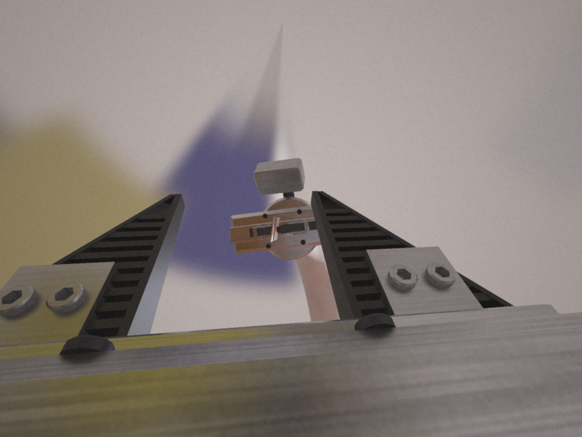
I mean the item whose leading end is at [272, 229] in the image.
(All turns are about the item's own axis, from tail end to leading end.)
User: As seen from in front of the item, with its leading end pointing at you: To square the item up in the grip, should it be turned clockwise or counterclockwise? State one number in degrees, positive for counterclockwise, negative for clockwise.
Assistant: +14

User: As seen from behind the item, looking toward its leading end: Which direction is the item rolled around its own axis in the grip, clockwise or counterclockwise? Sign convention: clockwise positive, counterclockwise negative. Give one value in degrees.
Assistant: -14

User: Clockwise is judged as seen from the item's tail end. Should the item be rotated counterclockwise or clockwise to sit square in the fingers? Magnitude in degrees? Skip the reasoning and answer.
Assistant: 14° clockwise
